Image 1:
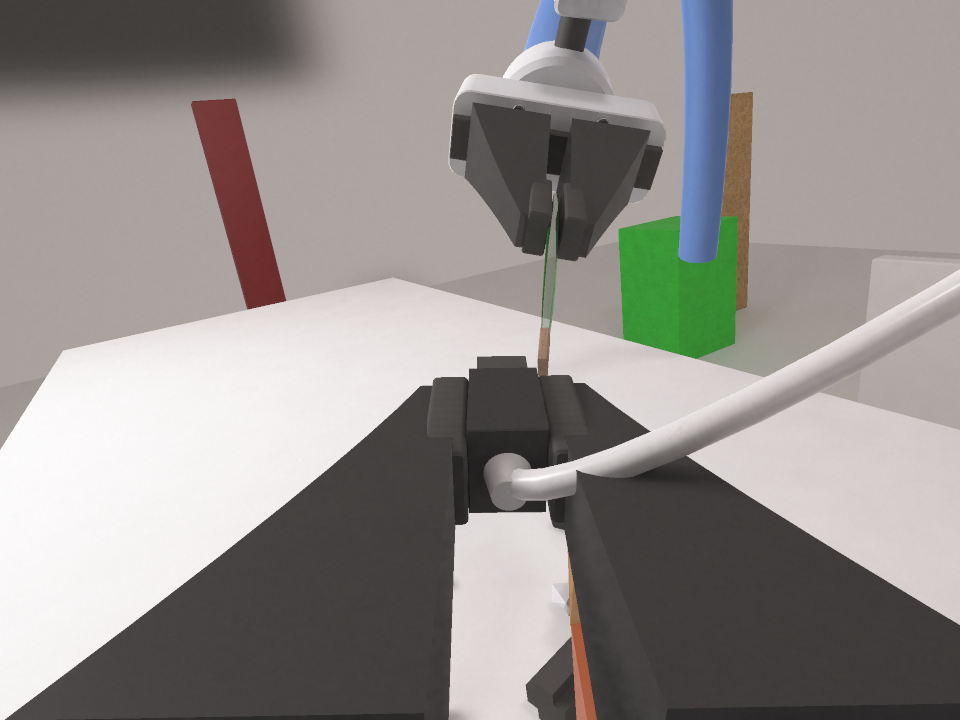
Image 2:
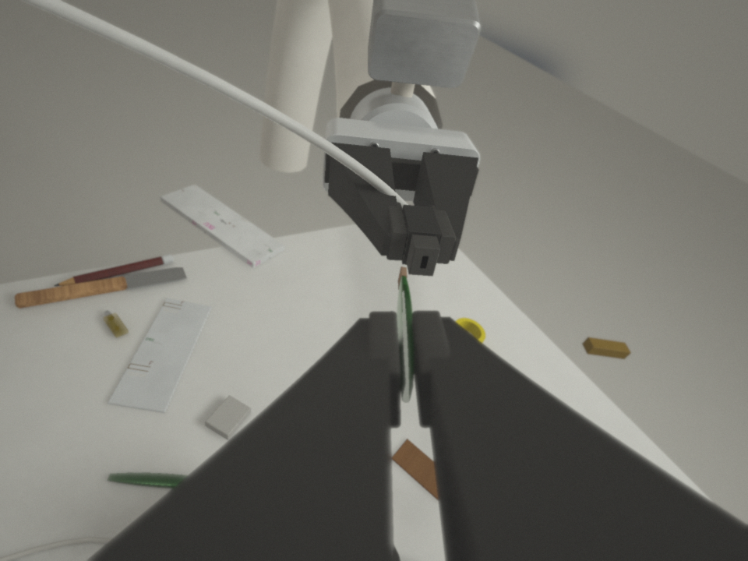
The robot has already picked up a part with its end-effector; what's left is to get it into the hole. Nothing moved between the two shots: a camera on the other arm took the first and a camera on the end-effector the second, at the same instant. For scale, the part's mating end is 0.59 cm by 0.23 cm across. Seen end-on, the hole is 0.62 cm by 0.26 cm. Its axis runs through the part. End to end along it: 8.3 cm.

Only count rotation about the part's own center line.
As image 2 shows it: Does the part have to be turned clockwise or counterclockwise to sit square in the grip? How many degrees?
12 degrees counterclockwise
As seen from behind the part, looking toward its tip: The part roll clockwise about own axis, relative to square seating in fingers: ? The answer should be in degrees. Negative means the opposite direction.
+12
